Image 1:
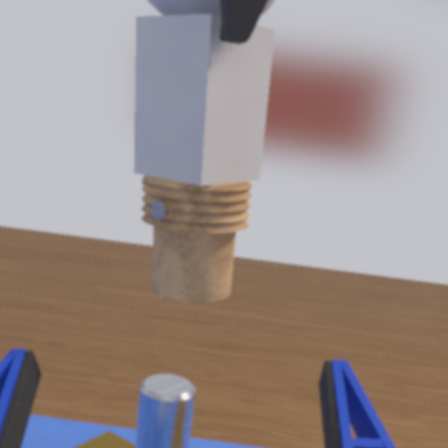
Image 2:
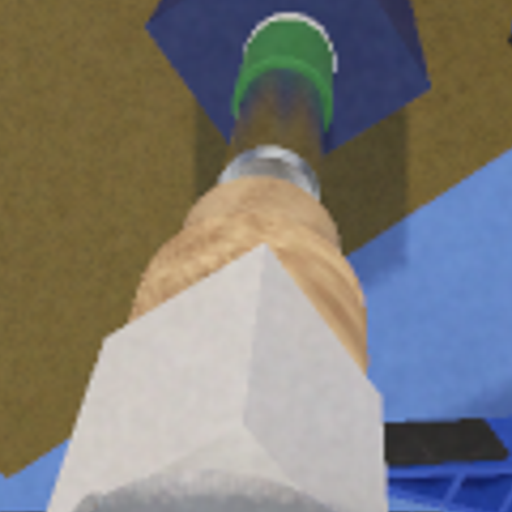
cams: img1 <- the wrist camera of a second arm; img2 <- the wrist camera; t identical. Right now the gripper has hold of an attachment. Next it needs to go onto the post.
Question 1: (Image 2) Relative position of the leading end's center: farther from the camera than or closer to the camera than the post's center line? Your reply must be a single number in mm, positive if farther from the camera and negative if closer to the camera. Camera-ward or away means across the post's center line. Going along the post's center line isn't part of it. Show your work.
Image 2: leading end at (260, 250), post at (269, 199)
Image 1: leading end at (191, 290), post at (168, 384)
Let g be the gap along the axis, d the offset away from image 2's camera, and s the offset to the right in image 2
s ≈ -0.2 mm
In image 2 it looks 7.0 mm out along the axis: 0.37 g + 0.93 d = 7.0
In image 1 it looks 26.3 mm out along the axis: 0.9 g - 0.05 d - 0.44 s = 26.3
Solving: g = 28.9 mm, d = -4.0 mm
Final answer: -4.0

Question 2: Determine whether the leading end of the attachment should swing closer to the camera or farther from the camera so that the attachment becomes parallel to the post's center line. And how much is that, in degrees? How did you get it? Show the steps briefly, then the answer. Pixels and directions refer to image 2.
If it were straight, the attachment would be seen about 24° from end-on
It's seen about 27° from end-on
Its tail end leans 27 - 24 = 3° farther from the camera, so its leading end points closer to the camera
Final answer: Farther, 3°

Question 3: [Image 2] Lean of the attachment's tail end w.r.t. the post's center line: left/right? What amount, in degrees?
Right, 1°
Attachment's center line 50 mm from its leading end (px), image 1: (202, 89)
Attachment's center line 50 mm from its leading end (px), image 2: (231, 475)
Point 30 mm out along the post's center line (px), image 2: (257, 279)
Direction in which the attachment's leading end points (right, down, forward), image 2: [0.00, -0.54, 0.84]
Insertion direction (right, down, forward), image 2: [0.00, -0.51, 0.86]
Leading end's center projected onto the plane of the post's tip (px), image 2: (271, 175)
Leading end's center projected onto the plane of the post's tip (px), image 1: (181, 384)

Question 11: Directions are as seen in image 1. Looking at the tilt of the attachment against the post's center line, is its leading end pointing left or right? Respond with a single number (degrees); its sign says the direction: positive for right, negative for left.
2

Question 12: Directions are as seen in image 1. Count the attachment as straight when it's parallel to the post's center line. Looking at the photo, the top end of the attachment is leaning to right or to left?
left
